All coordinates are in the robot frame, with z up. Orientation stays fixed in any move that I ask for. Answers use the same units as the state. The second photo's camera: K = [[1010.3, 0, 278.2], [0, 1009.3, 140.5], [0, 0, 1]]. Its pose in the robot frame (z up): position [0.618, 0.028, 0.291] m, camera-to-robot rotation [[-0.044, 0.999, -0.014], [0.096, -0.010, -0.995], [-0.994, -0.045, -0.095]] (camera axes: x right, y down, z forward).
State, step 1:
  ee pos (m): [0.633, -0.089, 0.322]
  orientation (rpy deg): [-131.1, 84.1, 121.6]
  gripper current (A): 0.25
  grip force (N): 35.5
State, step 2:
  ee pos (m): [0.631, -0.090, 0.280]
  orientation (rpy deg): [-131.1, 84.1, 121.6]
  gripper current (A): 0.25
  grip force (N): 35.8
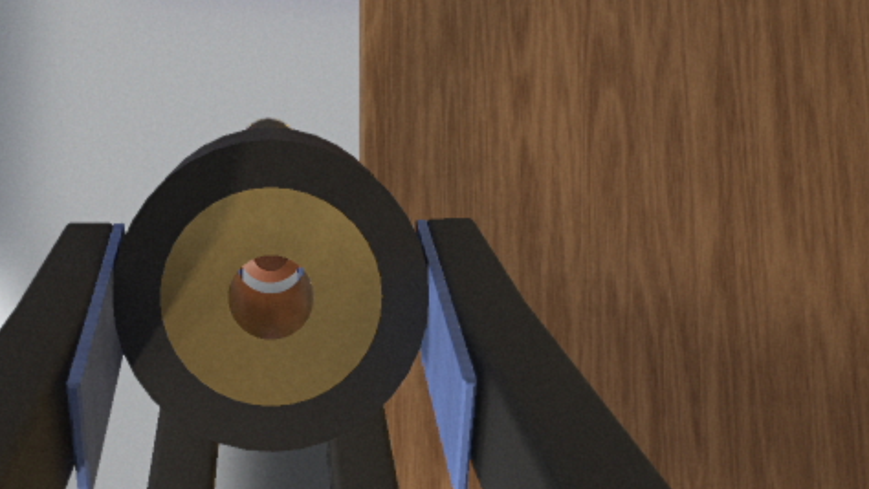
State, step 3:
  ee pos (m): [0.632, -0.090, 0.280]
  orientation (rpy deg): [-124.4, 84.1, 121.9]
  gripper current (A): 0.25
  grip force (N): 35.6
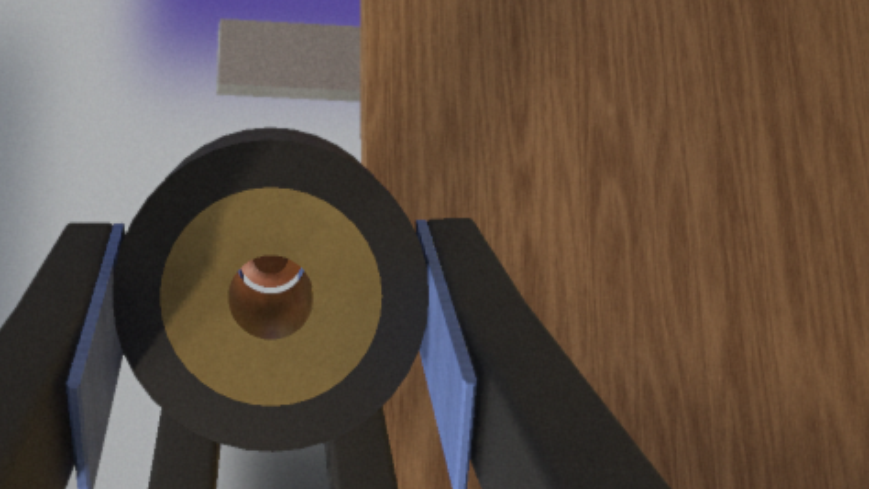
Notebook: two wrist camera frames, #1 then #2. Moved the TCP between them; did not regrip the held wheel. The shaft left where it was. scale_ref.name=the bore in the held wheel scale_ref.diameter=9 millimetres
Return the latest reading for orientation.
[-124.4, 84.1, 121.9]
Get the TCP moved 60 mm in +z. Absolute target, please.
[0.632, -0.090, 0.340]
